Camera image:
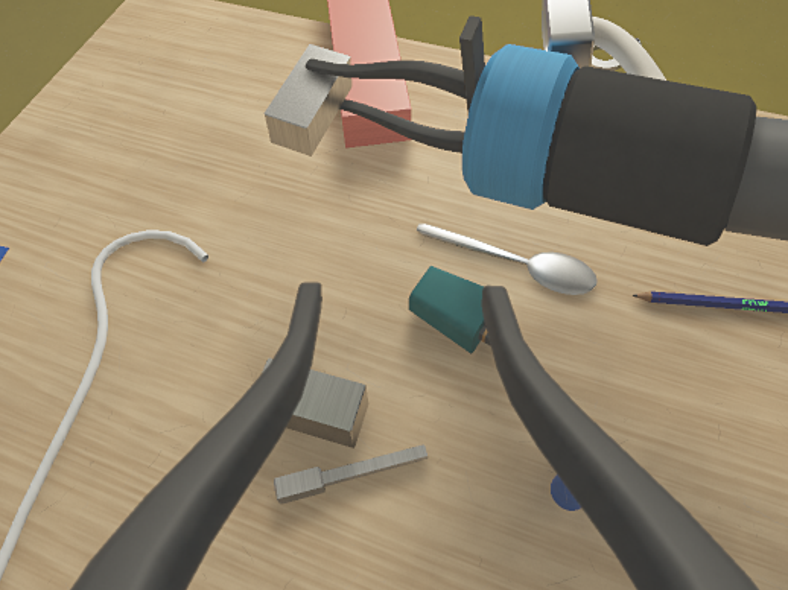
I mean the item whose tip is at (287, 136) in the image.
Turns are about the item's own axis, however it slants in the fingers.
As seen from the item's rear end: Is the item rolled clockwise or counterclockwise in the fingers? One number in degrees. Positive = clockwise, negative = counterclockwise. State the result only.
-8
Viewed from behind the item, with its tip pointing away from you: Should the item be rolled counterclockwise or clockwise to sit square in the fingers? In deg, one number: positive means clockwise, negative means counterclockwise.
8
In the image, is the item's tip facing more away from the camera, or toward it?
toward
